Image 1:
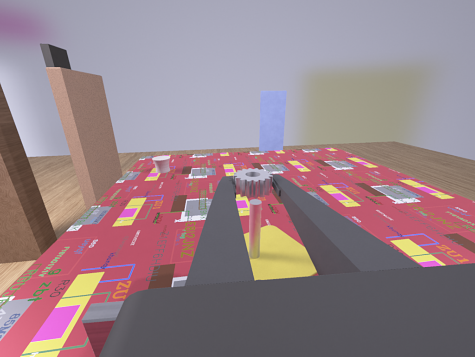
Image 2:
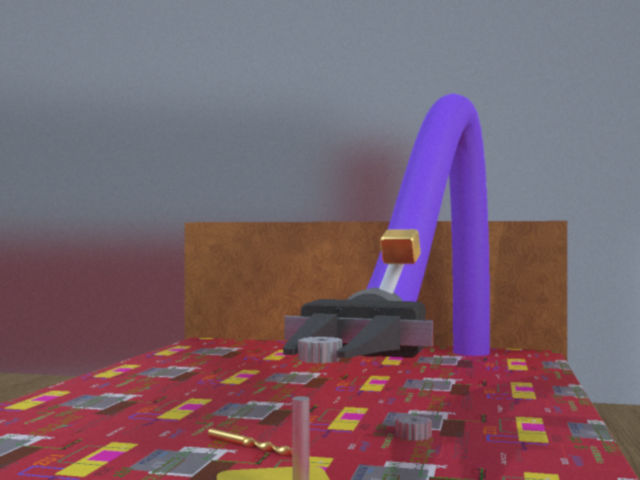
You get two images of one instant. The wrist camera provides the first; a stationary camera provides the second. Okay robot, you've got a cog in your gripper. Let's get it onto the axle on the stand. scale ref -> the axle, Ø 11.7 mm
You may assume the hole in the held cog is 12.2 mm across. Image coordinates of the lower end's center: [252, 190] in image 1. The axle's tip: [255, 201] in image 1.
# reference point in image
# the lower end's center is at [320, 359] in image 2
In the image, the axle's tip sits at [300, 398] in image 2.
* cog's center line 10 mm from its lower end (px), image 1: [252, 178]
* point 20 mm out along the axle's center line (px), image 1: [255, 182]
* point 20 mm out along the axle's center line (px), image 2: [300, 369]
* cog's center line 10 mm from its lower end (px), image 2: [320, 345]
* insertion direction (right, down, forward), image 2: [0.00, 1.00, 0.01]
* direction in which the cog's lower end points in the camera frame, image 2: [0.00, 1.00, 0.01]
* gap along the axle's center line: 23.2 mm
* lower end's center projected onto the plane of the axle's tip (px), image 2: [320, 391]
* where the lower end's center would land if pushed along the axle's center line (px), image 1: [252, 214]
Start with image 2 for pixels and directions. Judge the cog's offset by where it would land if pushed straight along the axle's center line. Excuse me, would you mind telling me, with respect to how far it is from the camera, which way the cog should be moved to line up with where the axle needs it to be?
Nearer the camera
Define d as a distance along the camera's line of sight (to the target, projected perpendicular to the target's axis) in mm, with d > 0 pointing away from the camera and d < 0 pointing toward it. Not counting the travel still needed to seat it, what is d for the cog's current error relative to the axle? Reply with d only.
21.0
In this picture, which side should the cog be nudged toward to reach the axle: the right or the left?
It should be nudged toward the left.
